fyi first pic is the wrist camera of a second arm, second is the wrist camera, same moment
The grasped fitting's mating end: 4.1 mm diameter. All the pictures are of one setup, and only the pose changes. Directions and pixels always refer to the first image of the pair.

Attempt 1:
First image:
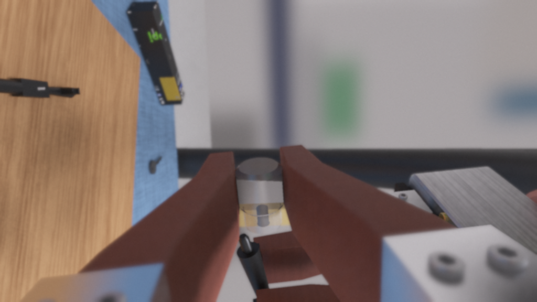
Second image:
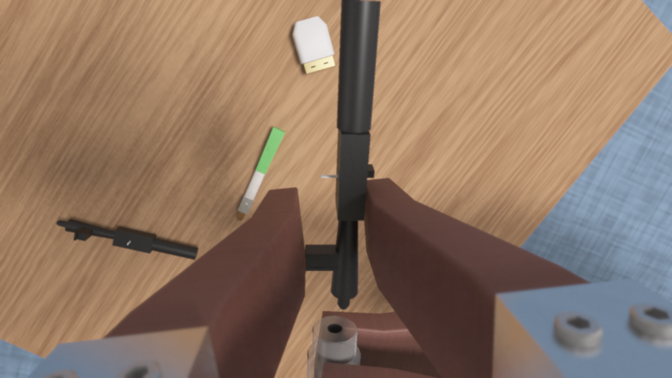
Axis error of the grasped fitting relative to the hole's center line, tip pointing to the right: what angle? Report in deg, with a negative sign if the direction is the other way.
-10
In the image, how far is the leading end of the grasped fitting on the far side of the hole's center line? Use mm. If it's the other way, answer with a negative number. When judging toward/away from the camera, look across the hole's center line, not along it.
-2.9
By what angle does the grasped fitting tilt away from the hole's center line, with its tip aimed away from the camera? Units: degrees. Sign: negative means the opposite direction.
0
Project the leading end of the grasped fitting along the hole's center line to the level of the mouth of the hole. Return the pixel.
(242, 230)
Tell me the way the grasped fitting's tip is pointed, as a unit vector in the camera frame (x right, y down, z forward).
[-0.24, -0.88, -0.40]

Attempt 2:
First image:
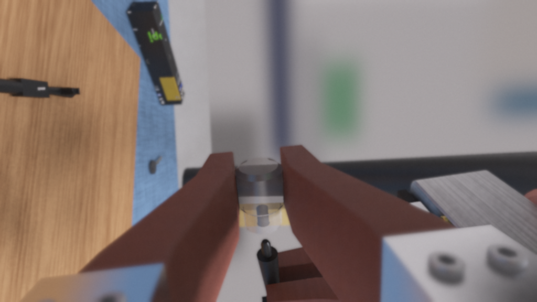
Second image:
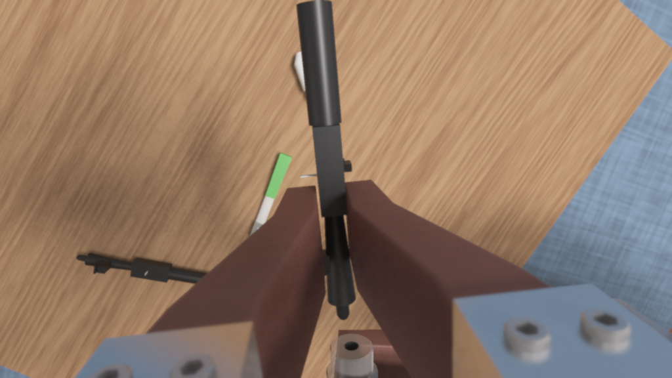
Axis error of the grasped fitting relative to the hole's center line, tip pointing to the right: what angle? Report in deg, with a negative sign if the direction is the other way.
-3
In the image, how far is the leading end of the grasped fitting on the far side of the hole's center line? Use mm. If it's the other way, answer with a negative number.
+2.3
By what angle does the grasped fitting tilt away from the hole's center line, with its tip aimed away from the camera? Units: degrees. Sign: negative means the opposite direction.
-3
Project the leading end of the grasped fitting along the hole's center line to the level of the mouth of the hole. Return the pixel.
(263, 219)
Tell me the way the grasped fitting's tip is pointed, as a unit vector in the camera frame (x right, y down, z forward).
[-0.12, -0.88, -0.45]

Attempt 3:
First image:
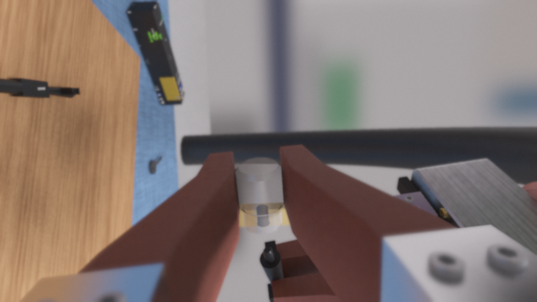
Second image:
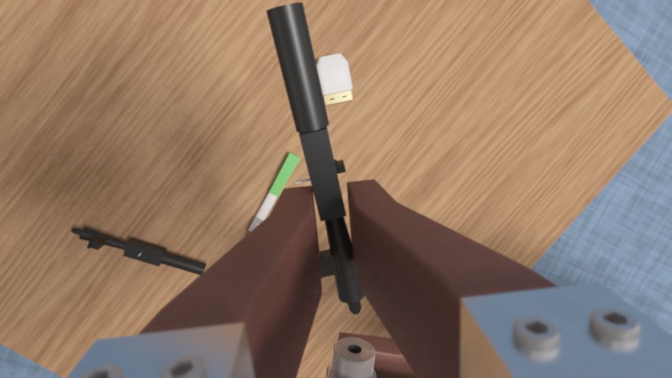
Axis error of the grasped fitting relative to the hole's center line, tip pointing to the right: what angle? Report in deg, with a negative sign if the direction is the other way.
-7
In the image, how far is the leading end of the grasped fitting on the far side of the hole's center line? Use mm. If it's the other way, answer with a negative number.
+1.2
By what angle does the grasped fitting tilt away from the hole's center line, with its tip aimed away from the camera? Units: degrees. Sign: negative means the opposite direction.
-19
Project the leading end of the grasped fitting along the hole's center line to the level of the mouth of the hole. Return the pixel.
(264, 221)
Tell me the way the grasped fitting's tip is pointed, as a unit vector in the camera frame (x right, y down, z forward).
[-0.16, -0.73, -0.67]

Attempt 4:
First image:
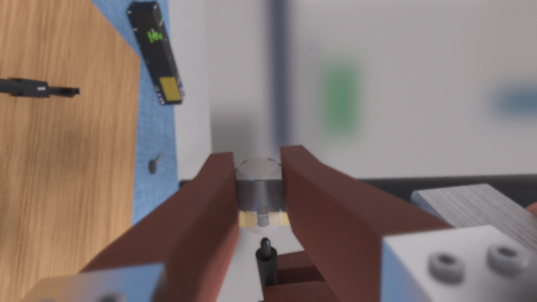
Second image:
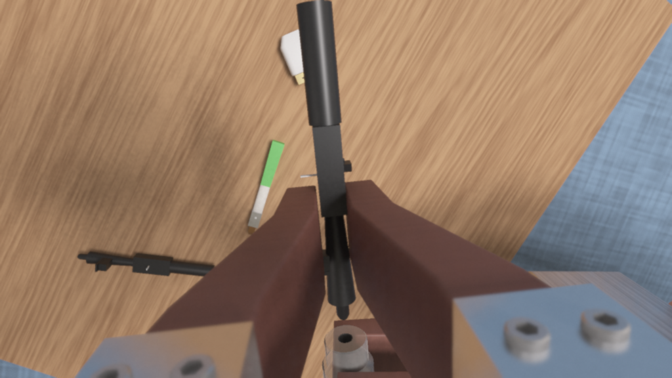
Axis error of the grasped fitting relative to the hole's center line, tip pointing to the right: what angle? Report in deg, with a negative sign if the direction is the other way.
0
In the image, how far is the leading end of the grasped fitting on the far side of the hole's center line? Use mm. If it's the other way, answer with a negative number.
0.0
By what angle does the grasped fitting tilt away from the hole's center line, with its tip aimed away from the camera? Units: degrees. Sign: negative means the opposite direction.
0
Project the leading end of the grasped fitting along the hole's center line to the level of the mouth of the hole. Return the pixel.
(263, 223)
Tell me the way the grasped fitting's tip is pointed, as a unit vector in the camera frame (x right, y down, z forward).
[-0.07, -0.92, -0.40]
